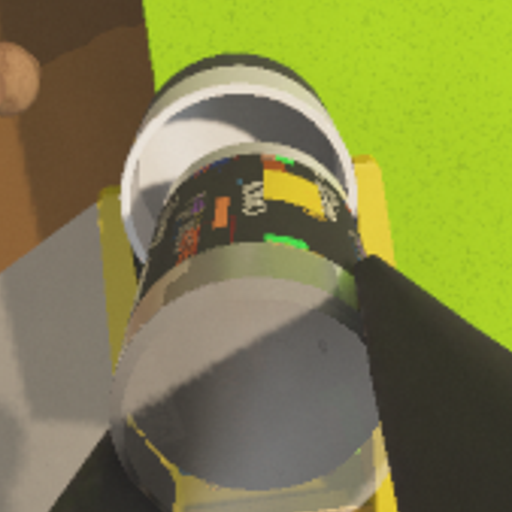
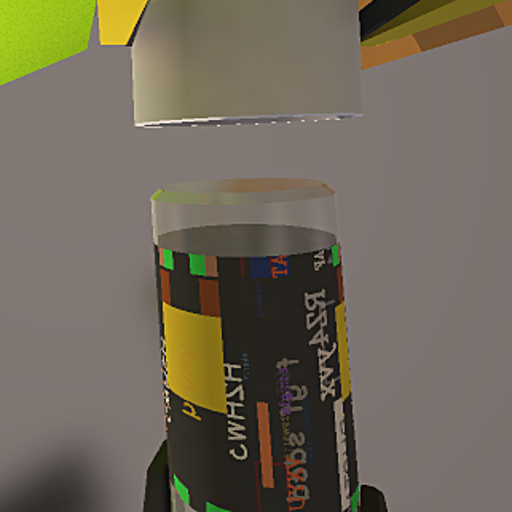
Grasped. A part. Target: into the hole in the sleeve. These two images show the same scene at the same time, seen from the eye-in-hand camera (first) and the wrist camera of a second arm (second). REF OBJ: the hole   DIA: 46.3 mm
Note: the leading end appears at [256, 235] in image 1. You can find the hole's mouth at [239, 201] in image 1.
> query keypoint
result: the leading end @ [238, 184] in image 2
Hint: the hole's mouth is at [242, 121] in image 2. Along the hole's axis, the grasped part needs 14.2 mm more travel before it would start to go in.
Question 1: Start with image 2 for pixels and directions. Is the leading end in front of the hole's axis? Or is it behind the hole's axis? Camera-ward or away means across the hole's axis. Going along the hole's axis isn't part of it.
in front
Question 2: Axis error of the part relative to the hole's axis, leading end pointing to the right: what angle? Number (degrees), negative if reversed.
-2
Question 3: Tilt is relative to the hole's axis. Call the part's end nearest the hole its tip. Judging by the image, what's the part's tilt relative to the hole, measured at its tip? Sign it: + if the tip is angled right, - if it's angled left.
-2°
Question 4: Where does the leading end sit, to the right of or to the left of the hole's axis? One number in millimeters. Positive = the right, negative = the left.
-1.5
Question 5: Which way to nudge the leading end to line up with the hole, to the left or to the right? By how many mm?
1.5 mm right
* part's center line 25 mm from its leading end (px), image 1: [256, 279]
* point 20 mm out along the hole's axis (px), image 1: [240, 228]
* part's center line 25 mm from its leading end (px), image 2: [246, 296]
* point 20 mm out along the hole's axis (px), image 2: [246, 207]
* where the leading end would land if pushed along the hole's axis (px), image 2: [235, 121]
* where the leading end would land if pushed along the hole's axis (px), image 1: [254, 215]
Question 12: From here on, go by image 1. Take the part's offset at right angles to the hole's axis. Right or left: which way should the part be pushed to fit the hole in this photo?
It should be pushed to the left.
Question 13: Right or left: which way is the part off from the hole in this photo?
It's off to the right.
